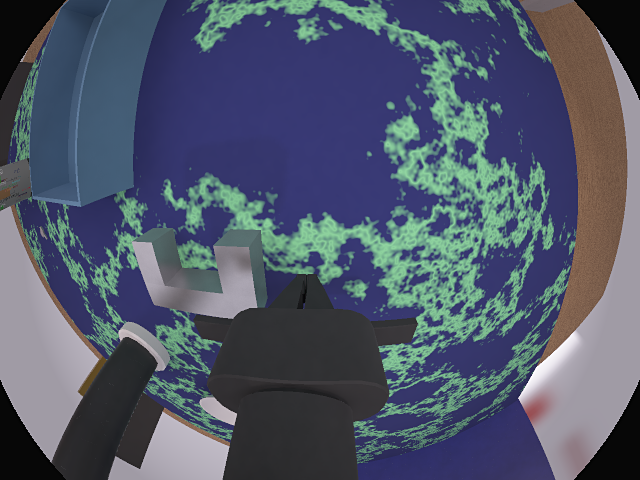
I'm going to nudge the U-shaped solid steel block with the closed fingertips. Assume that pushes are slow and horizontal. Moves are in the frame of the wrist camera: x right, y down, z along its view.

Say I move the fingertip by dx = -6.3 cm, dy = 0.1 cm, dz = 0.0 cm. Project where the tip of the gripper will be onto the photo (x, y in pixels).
(228, 277)

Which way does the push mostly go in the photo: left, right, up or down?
left

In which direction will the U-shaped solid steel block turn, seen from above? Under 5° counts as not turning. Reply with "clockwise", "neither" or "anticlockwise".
neither

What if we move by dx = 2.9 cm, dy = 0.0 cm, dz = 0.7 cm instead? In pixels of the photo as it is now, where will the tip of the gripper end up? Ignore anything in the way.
(345, 276)

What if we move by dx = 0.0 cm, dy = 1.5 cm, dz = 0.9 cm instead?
(307, 294)
